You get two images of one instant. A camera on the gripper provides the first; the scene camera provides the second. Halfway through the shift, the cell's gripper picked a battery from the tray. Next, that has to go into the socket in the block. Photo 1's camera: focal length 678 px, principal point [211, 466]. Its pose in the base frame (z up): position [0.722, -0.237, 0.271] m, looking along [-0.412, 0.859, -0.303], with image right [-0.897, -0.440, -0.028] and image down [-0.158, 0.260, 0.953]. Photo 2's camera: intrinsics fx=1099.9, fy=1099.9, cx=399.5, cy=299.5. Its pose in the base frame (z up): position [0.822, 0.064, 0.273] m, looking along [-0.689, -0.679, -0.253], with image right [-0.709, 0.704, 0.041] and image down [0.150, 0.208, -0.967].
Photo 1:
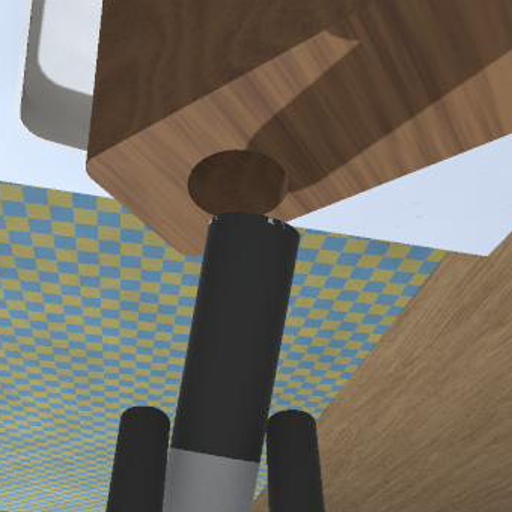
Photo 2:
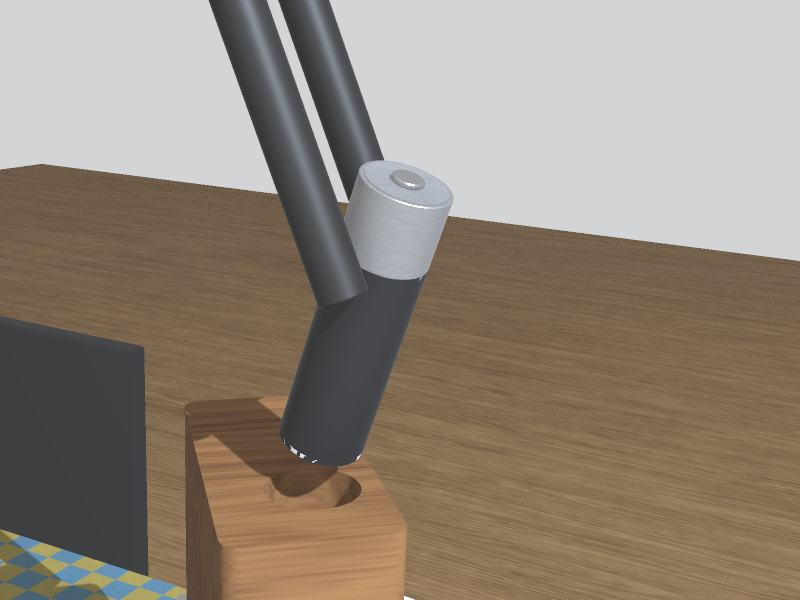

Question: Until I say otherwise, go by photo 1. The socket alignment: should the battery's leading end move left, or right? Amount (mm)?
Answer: 4.1 mm left
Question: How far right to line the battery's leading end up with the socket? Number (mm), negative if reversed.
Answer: -4.1
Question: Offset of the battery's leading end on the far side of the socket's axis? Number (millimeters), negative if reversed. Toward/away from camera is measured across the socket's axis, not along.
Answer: 0.3
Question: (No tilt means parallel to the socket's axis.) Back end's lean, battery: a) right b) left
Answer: b
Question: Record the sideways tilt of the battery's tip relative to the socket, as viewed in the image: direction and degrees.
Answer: Right, 9°
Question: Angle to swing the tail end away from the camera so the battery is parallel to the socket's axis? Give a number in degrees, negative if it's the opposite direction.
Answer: -19
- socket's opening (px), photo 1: [237, 187]
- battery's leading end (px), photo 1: [254, 229]
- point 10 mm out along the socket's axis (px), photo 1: [237, 223]
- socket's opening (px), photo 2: [312, 488]
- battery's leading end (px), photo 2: [321, 438]
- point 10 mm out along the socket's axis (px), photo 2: [313, 449]
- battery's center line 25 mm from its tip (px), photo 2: [349, 354]
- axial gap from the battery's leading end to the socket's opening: 11.2 mm
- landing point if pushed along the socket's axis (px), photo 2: [320, 481]
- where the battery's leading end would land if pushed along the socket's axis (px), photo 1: [255, 188]
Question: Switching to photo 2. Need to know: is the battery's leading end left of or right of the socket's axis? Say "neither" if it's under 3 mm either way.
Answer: neither
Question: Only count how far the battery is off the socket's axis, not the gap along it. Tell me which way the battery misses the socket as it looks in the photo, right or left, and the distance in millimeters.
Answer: Right, 1.8 millimeters
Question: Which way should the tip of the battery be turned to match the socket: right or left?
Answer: Right
